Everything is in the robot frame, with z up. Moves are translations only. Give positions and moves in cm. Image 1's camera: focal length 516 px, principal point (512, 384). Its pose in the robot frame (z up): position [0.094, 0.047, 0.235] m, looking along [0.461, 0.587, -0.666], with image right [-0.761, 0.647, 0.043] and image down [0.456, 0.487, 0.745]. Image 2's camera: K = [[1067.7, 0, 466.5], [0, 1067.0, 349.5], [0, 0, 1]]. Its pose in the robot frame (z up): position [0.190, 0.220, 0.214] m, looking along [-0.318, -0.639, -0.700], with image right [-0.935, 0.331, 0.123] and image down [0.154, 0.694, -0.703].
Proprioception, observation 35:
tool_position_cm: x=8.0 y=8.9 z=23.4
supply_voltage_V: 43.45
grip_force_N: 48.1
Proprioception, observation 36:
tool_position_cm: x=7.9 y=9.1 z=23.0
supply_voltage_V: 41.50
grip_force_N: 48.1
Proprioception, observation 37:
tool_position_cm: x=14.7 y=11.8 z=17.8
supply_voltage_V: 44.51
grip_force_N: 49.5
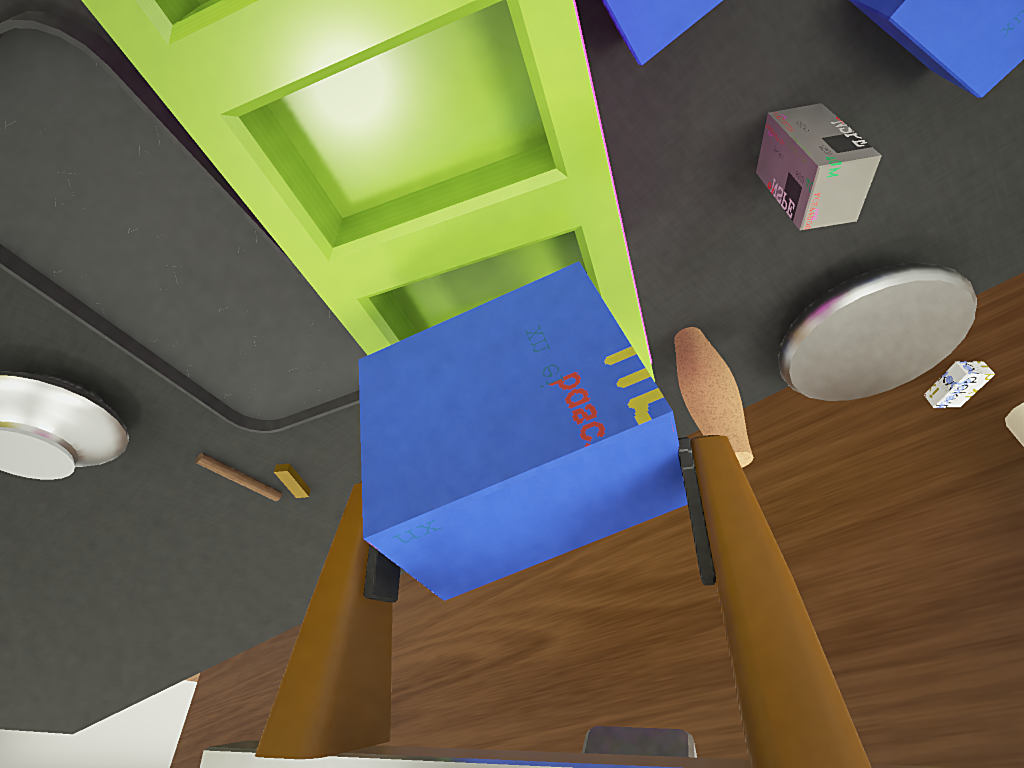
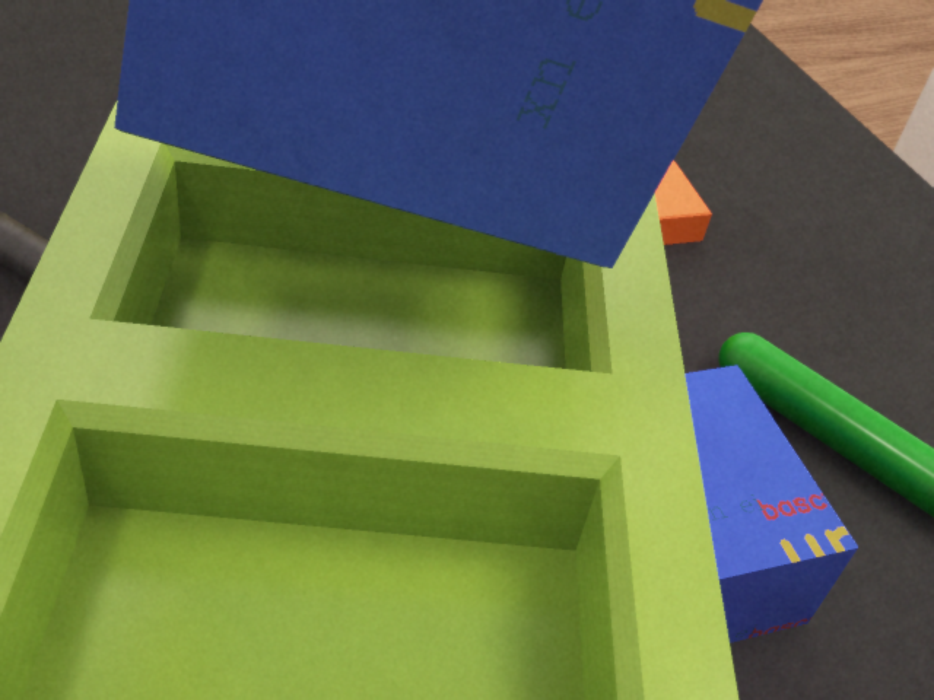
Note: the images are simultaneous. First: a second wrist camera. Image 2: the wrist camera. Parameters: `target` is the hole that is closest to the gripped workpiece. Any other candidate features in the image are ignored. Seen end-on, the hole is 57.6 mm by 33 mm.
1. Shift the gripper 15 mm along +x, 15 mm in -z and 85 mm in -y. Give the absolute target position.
x=16.2 y=3.3 z=16.3
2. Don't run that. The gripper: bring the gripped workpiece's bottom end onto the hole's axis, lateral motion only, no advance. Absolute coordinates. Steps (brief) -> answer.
Now at x=14.7 y=11.8 z=17.8
Move by x=0.1 y=0.1 z=0.0
x: 14.7 + 0.1 = 14.8
y: 11.8 + 0.1 = 11.9
z: 17.8 + 0.0 = 17.8
So: x=14.8 y=11.9 z=17.8
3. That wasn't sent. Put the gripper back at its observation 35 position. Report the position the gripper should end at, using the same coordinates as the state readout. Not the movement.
x=8.0 y=8.9 z=23.4
